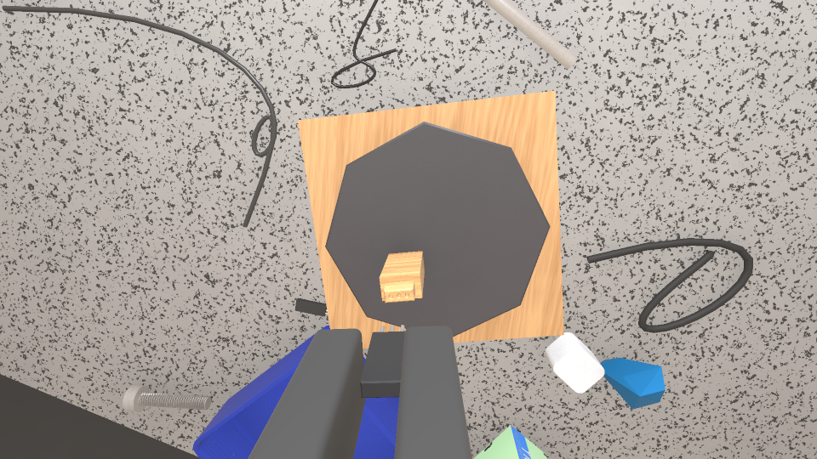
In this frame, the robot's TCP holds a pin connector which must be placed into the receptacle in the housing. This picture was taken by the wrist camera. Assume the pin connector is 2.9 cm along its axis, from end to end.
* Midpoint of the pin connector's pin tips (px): (392, 326)
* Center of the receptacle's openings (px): (398, 296)
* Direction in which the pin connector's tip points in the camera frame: [0.03, -0.20, 0.98]
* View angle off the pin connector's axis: 25°
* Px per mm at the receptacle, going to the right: 3.3

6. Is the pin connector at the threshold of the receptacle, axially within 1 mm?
No
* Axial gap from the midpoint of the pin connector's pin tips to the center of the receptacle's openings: 23 mm
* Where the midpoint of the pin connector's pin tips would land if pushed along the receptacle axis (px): (400, 294)
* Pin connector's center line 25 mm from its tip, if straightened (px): (380, 380)

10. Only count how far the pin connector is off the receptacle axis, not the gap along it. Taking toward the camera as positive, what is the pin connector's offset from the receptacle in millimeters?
1 mm

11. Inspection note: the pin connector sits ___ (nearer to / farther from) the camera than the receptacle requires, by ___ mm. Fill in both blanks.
Nearer to, 1 mm

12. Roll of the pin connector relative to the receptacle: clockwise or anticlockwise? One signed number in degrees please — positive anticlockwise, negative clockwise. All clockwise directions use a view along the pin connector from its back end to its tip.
-4

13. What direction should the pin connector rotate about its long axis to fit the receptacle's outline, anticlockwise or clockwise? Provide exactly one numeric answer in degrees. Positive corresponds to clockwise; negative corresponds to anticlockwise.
-4

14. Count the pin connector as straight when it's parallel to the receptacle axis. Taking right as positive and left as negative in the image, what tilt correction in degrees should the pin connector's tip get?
2°

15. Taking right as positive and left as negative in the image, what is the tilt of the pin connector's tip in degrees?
-2°
